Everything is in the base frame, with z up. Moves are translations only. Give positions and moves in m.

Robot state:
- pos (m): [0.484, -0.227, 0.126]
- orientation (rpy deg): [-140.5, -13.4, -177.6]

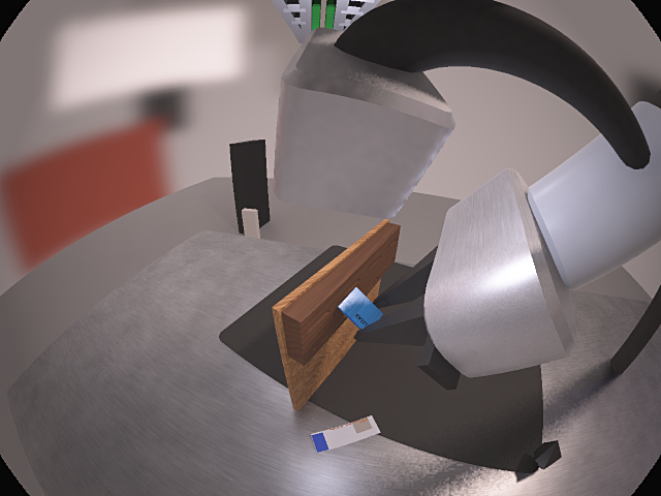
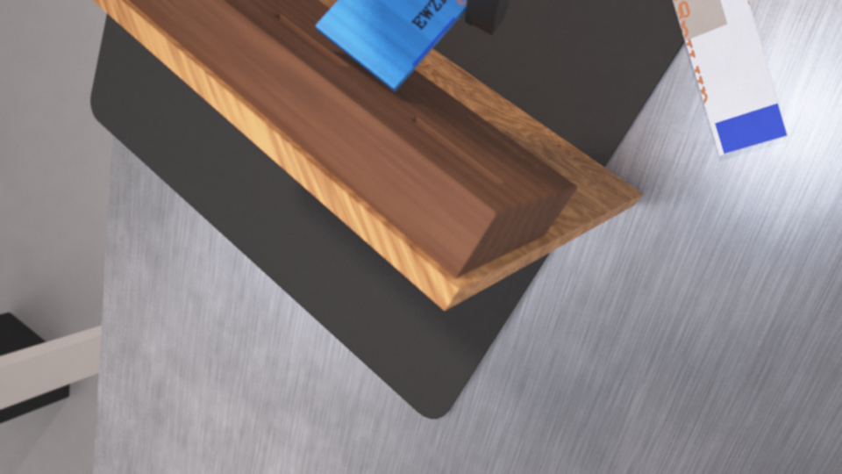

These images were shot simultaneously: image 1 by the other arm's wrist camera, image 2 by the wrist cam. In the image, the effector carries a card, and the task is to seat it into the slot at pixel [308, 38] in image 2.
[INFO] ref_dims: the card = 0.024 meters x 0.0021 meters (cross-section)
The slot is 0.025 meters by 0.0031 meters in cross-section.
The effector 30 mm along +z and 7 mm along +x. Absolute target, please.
[0.491, -0.227, 0.156]
